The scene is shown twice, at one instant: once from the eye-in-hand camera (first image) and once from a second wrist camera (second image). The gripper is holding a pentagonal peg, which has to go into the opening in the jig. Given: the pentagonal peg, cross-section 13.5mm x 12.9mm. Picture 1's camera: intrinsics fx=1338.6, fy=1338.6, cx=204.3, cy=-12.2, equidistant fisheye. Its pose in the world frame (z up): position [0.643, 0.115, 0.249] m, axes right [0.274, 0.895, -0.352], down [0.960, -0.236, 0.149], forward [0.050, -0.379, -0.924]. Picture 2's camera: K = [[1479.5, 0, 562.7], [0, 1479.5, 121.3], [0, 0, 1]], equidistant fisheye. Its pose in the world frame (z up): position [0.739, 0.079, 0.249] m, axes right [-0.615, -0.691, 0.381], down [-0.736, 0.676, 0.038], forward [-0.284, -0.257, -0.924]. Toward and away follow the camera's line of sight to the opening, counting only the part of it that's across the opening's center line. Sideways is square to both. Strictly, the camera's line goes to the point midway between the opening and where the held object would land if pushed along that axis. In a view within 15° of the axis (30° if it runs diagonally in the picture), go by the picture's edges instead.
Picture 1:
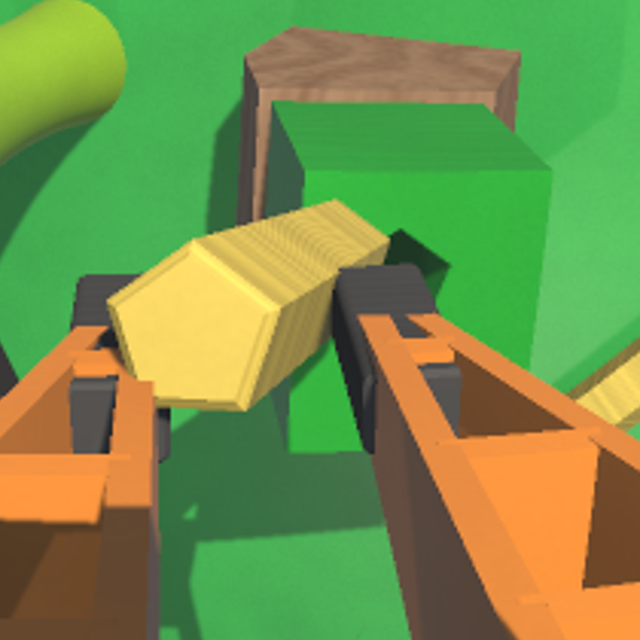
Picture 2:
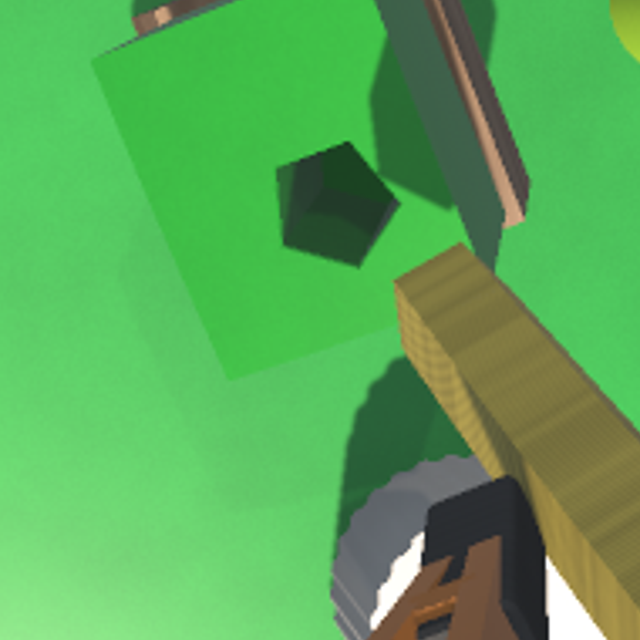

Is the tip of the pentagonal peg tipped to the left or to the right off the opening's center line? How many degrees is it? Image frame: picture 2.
Left, 25°

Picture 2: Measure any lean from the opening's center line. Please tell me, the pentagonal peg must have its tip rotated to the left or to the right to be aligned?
To the right.

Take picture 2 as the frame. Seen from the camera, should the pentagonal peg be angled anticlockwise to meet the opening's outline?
No

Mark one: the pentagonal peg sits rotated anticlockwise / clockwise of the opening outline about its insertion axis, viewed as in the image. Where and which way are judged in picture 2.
anticlockwise

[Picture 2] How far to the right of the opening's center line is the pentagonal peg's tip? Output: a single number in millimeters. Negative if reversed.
16
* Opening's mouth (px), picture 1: (395, 284)
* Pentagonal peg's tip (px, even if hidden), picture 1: (337, 255)
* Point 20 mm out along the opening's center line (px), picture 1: (428, 344)
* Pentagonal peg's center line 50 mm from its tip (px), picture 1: (246, 304)
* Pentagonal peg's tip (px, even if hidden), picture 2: (445, 298)
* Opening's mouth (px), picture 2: (332, 205)
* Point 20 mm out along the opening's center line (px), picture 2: (301, 253)
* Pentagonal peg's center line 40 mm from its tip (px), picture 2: (596, 487)
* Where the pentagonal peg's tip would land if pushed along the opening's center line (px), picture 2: (457, 254)
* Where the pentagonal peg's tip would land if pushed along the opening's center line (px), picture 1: (316, 211)

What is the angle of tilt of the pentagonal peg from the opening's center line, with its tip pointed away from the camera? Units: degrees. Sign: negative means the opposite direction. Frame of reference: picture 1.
23
